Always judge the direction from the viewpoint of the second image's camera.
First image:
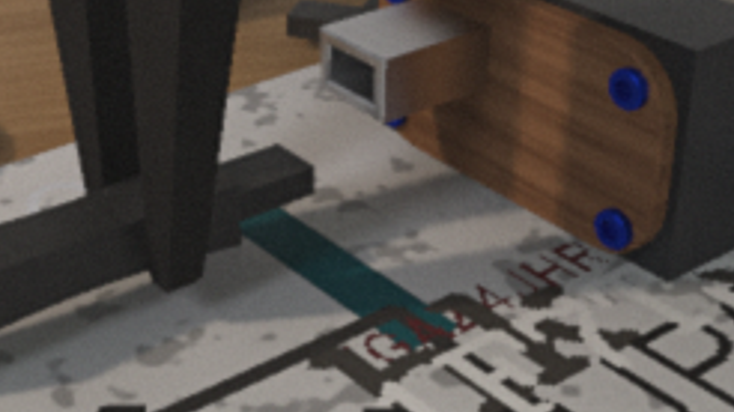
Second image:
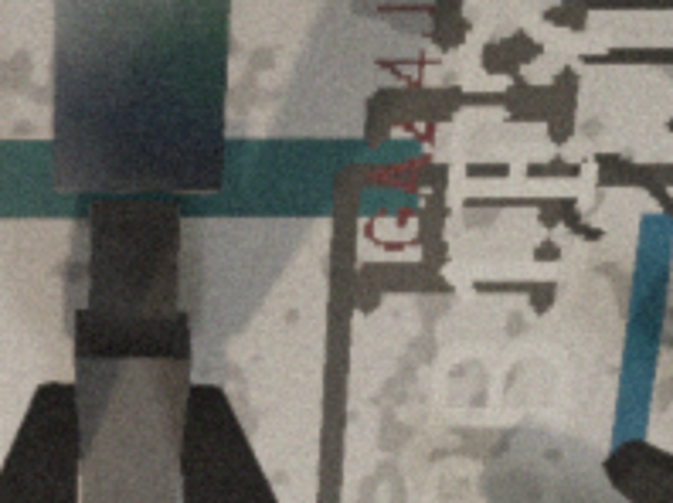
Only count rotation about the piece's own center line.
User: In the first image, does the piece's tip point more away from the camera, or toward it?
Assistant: away
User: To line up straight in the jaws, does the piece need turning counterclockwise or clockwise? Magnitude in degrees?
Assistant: 0.0 degrees
